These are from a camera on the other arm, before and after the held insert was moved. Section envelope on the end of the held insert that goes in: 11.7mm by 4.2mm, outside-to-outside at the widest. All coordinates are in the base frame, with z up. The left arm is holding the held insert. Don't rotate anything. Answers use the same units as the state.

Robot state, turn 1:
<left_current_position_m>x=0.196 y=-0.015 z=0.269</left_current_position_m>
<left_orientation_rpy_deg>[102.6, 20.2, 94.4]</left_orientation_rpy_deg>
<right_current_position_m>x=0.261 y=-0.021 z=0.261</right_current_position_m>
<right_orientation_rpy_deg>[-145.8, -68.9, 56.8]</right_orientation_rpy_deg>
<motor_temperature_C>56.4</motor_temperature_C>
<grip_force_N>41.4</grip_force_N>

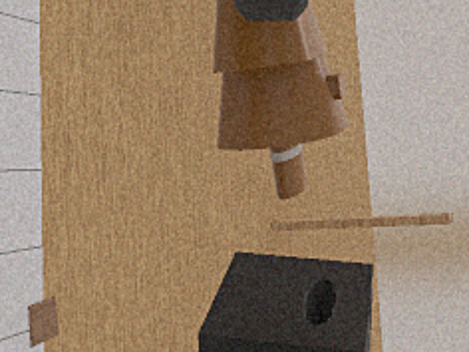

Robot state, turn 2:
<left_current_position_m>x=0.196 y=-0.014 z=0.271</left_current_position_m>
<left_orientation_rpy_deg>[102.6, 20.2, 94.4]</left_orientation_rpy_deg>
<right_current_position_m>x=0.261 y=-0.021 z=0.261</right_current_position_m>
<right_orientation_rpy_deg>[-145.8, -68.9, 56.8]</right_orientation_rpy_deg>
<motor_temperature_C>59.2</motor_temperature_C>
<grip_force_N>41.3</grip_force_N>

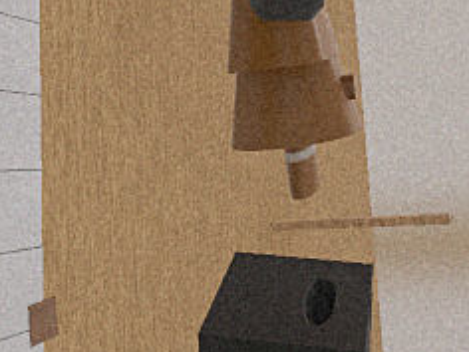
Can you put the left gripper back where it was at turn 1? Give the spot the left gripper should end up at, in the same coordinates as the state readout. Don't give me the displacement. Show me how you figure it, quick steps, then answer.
Now at x=0.196 y=-0.014 z=0.271
Move by x=0.000 y=-0.001 z=-0.002
x: 0.196 + 0.000 = 0.196
y: -0.014 - 0.001 = -0.015
z: 0.271 - 0.002 = 0.269
=> x=0.196 y=-0.015 z=0.269

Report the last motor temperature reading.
59.2 C
